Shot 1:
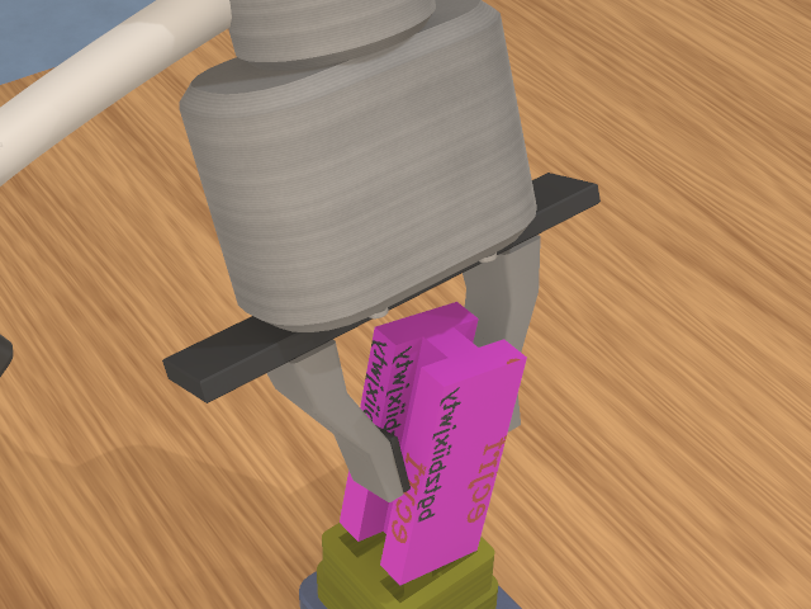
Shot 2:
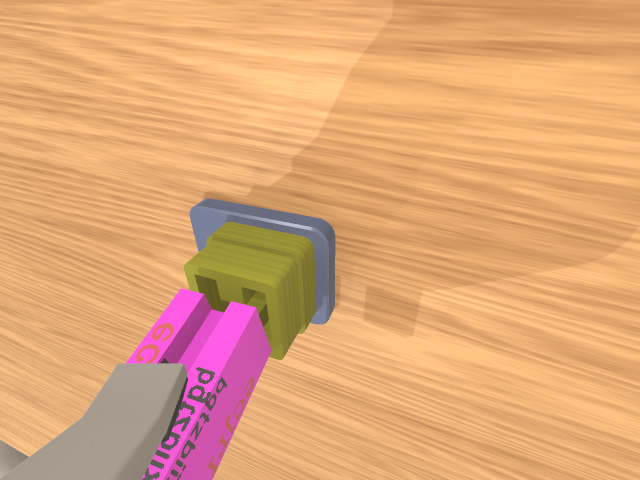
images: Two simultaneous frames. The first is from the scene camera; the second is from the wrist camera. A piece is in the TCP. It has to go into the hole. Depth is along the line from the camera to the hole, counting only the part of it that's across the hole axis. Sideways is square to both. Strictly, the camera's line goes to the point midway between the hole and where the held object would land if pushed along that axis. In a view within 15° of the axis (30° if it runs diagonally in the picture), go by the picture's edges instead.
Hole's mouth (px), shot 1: (407, 544)
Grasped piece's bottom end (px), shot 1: (408, 536)
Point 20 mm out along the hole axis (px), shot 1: (408, 499)
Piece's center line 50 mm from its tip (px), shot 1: (438, 396)
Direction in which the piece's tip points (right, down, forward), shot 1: [-0.16, 0.83, 0.53]
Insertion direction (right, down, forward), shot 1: [-0.01, 0.74, 0.67]
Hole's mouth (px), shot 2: (234, 313)
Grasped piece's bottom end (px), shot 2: (228, 320)
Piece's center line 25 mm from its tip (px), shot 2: (189, 388)
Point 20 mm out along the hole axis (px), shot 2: (199, 355)
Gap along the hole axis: 3.8 mm
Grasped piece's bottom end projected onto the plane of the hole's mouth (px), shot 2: (234, 313)
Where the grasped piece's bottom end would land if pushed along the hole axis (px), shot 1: (408, 544)
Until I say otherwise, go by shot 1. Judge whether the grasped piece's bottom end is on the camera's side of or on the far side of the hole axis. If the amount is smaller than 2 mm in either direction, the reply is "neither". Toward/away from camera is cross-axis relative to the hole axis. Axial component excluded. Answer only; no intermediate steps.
neither
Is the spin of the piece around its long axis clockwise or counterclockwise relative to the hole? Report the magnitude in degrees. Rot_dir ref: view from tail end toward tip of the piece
Clockwise, 1°
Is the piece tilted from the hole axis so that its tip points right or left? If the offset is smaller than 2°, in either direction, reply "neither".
Left
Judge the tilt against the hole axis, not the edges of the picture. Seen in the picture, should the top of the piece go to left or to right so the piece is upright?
left
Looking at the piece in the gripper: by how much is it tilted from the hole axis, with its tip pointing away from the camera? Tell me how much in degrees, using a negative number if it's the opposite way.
-10
